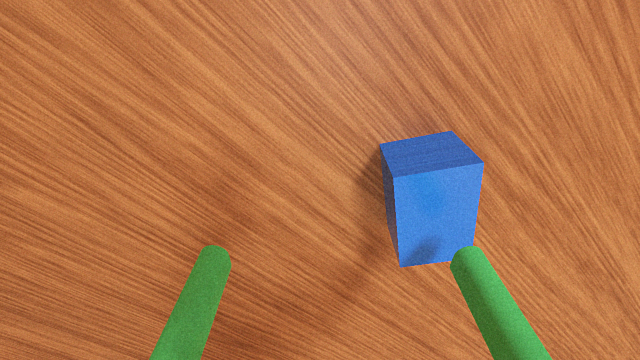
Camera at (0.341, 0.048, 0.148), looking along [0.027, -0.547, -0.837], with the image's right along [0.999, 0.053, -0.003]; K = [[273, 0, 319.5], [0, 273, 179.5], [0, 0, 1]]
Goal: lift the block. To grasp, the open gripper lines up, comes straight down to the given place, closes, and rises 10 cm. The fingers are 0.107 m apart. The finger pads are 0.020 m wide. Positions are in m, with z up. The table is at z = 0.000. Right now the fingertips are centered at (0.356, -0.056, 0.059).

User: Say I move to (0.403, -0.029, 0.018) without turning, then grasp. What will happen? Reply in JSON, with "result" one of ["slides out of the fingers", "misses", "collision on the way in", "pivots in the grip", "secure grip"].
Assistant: {"result": "secure grip"}
